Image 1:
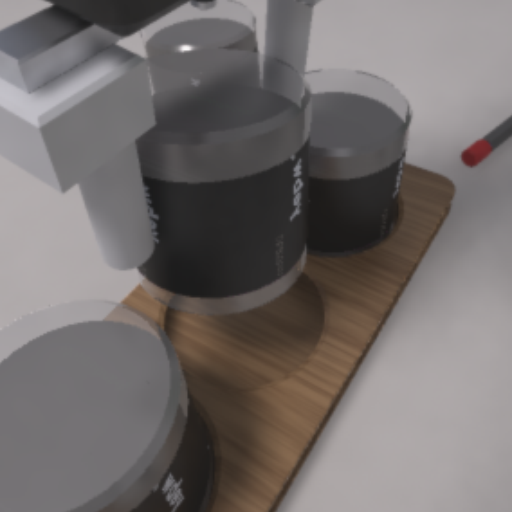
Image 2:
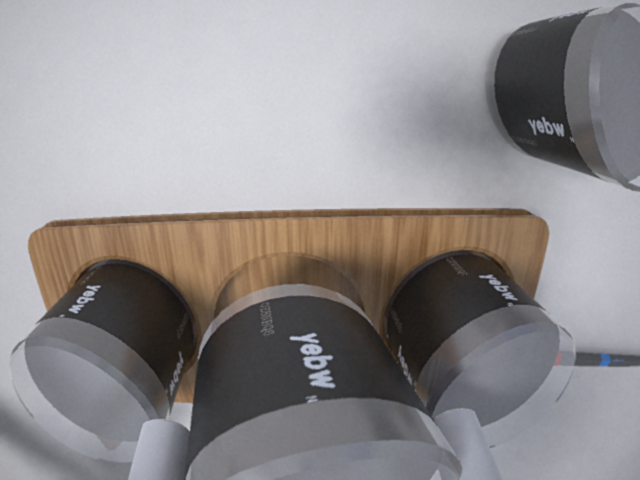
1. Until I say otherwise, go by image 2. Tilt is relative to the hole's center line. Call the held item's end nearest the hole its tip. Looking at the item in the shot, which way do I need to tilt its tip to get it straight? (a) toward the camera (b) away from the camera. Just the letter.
a
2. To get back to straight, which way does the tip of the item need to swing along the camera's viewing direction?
Toward the camera
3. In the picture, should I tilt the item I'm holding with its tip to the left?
No
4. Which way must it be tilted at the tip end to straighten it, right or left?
right
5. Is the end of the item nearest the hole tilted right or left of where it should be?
left
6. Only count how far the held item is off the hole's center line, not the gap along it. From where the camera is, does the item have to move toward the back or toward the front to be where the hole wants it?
back
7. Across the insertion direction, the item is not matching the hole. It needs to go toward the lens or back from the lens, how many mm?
Back from the lens, 6.1 mm.
